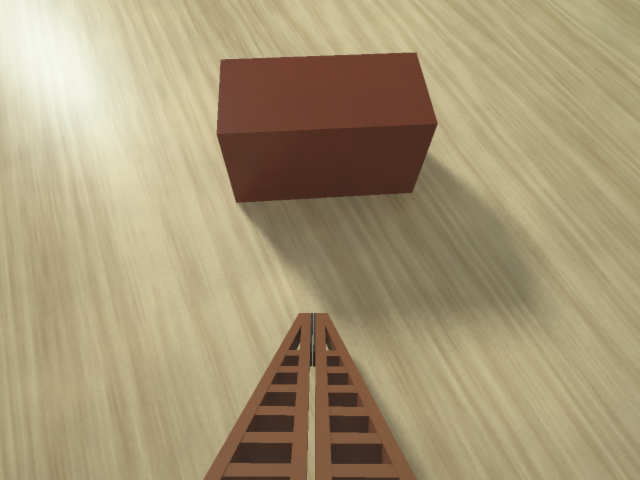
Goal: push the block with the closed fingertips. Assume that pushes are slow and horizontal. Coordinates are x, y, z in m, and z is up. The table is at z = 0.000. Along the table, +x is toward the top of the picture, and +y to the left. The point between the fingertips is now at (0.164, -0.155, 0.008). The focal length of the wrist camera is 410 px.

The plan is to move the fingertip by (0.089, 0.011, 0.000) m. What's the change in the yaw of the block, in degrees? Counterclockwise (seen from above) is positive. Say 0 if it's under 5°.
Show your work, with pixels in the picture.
The push goes from (313, 319) to (290, 120).
In the picture, it goes mostly up.
The center of mass is at (322, 130). Projected to the push's height, it's at (322, 150).
The push's line passes left of the center of mass.
Pushing up, left of the center of mass, turns it clockwise.
Answer: -45
